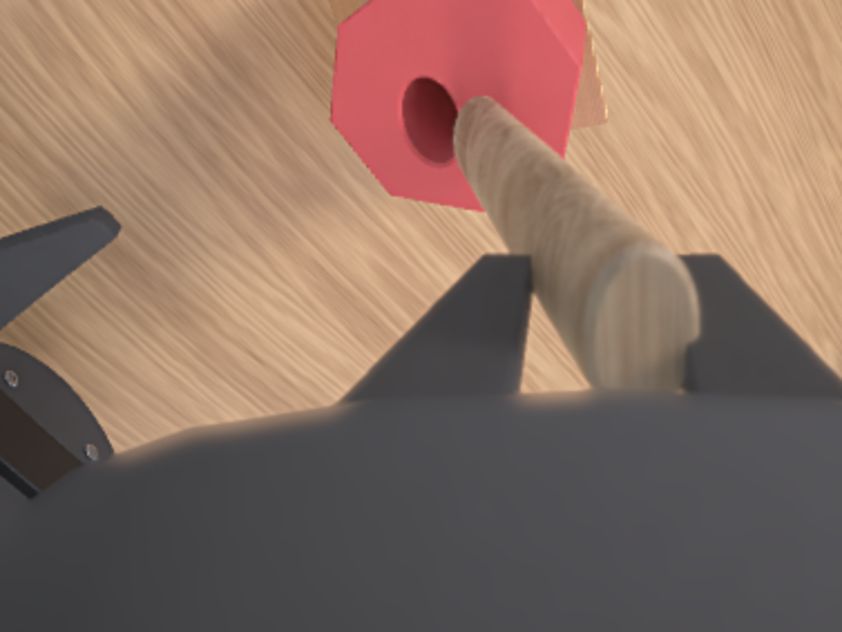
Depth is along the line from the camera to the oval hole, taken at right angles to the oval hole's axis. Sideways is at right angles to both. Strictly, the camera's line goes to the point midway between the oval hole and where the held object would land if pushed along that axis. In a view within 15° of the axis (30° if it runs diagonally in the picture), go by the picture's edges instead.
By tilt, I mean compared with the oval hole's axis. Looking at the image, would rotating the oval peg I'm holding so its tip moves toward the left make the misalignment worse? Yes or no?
Yes
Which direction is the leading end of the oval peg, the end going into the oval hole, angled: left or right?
left
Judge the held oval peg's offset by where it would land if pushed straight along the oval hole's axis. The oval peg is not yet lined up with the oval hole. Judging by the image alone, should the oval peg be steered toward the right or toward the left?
Toward the left
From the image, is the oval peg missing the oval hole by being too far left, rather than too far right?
No
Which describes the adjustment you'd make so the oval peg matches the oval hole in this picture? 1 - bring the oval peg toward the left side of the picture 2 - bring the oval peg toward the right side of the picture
1
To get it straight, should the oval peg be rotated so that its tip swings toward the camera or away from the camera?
Toward the camera
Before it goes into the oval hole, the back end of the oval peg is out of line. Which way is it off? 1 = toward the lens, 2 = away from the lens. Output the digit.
1
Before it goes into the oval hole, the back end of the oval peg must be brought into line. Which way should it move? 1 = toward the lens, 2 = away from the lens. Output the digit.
2
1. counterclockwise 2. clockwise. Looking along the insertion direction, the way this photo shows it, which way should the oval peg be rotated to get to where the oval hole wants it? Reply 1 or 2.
1
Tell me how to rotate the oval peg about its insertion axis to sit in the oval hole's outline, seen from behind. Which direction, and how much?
Counterclockwise, 12 degrees
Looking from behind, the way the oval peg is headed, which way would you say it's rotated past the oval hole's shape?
Clockwise.
